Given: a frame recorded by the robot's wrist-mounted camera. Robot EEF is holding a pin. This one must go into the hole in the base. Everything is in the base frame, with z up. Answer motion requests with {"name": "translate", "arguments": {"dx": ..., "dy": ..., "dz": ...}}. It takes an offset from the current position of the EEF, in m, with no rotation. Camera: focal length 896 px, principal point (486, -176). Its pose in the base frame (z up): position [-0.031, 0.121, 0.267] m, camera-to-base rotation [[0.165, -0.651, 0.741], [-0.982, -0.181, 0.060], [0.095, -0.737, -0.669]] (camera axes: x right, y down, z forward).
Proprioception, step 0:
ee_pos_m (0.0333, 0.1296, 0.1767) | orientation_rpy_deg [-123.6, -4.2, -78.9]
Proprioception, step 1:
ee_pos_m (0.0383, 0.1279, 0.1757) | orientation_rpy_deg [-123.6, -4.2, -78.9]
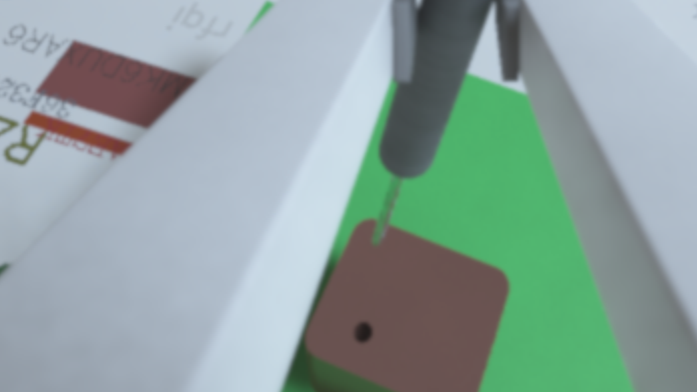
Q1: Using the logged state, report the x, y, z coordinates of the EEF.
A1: (0.0383, 0.1279, 0.1757)
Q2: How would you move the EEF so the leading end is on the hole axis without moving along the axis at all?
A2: {"name": "translate", "arguments": {"dx": -0.0008, "dy": 0.0017, "dz": 0.0000}}
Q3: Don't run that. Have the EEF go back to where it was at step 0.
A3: {"name": "translate", "arguments": {"dx": -0.0050, "dy": 0.0017, "dz": 0.0010}}
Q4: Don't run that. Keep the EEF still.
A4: {"name": "translate", "arguments": {"dx": 0.0000, "dy": 0.0000, "dz": 0.0000}}
